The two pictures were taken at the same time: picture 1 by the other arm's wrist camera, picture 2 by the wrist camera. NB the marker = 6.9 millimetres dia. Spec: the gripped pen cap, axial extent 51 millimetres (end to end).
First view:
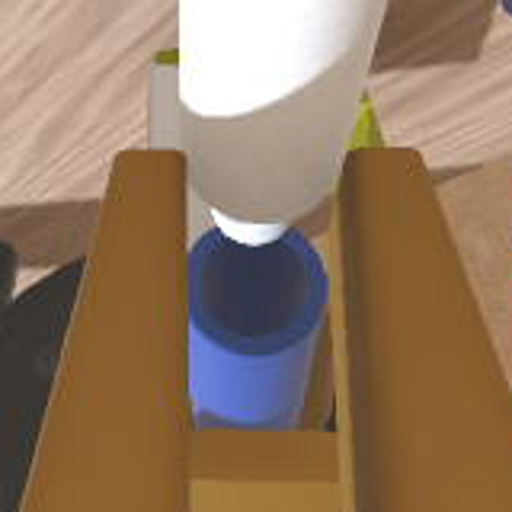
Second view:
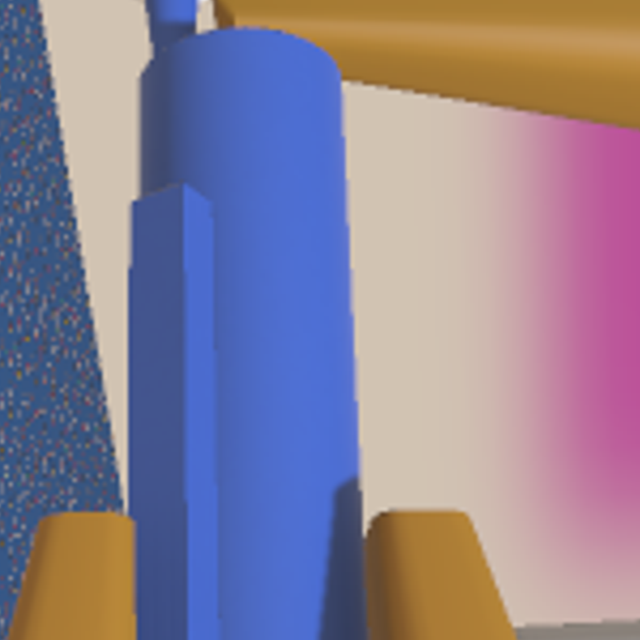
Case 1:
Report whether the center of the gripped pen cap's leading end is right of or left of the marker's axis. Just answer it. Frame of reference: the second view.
right
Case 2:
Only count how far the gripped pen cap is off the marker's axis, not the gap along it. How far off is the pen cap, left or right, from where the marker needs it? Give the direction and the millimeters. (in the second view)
3.7 mm right
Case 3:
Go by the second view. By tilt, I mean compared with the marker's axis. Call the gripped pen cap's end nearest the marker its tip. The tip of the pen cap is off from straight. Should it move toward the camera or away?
away
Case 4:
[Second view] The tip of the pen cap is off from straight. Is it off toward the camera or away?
toward
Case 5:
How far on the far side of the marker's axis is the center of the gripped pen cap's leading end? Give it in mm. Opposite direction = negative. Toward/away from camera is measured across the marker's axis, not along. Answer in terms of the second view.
0.4
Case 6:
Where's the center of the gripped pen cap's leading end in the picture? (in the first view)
x=253, y=283
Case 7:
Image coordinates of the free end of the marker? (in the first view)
x=249, y=235
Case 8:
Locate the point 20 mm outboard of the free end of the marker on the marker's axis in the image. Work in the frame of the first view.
x=239, y=310
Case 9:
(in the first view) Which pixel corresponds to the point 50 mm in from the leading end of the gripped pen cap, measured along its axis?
x=245, y=419
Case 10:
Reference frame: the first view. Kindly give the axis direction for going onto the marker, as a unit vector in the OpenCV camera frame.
[-0.02, -0.43, -0.90]
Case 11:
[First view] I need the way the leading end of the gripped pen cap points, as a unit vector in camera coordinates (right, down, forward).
[-0.05, -0.42, -0.91]
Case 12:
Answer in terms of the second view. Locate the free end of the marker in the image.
x=173, y=72
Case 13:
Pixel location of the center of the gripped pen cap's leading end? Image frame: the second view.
x=239, y=83
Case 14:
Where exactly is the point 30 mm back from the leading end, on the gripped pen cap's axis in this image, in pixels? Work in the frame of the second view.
x=251, y=592
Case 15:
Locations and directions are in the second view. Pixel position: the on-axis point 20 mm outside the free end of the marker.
x=179, y=393
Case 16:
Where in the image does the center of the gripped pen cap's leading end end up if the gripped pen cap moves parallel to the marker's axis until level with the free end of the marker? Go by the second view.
x=239, y=74
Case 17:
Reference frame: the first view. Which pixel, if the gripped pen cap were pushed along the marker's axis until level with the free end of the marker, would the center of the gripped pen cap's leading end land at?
x=253, y=281
